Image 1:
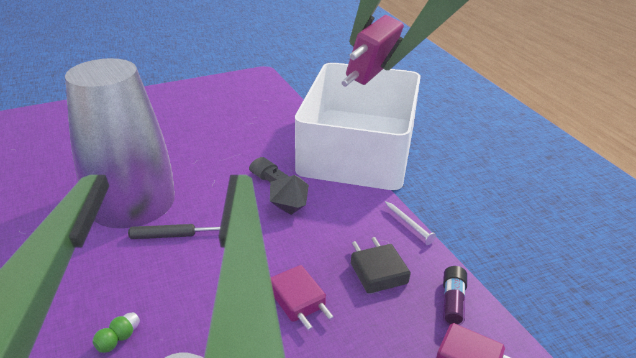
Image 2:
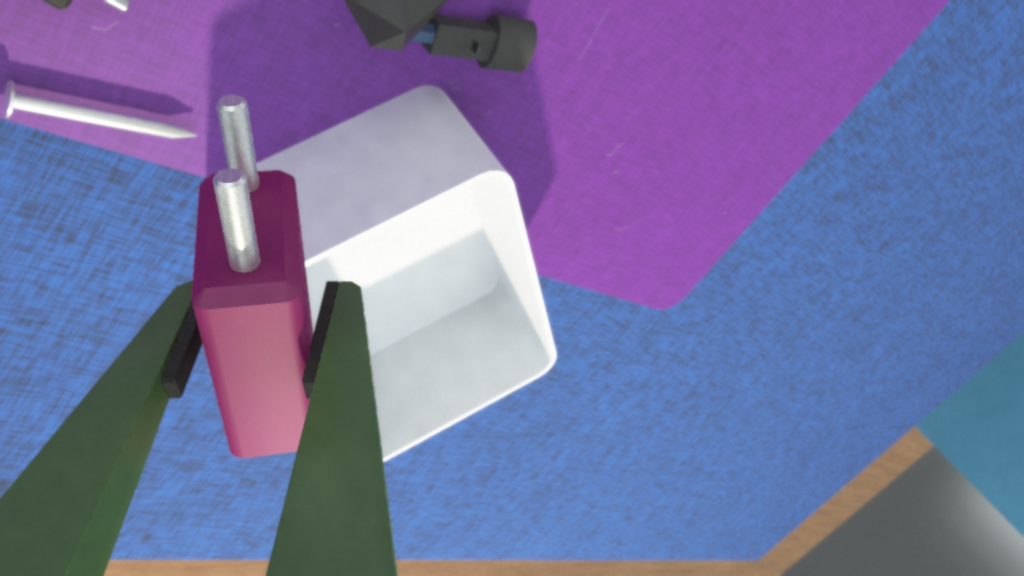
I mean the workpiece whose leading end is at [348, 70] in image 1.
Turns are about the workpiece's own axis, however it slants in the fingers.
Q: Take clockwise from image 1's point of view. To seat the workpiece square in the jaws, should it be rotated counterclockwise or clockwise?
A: Clockwise
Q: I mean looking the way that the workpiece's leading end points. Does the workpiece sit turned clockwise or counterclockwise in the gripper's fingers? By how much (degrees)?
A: 12 deg clockwise
